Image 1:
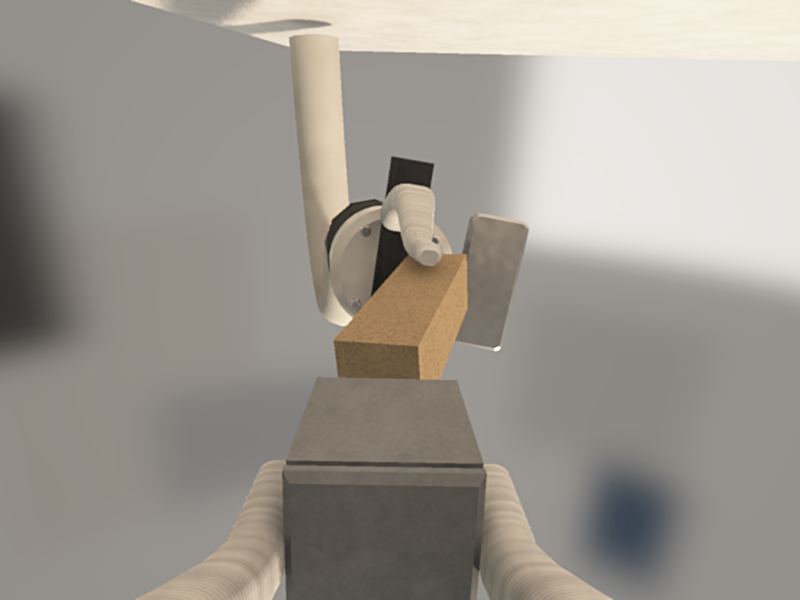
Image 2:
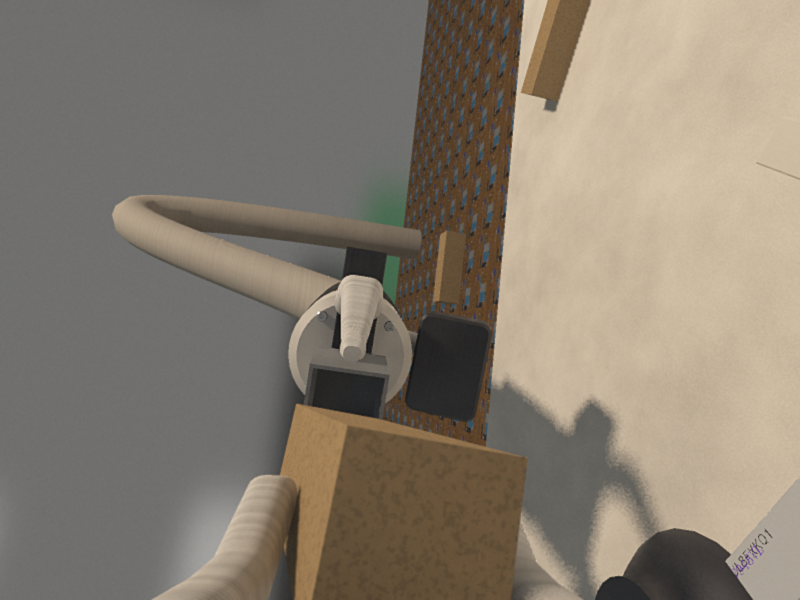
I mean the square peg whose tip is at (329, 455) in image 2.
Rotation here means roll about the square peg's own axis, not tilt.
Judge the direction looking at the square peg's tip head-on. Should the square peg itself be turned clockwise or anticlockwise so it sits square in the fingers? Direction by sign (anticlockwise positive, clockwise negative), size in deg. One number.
-9
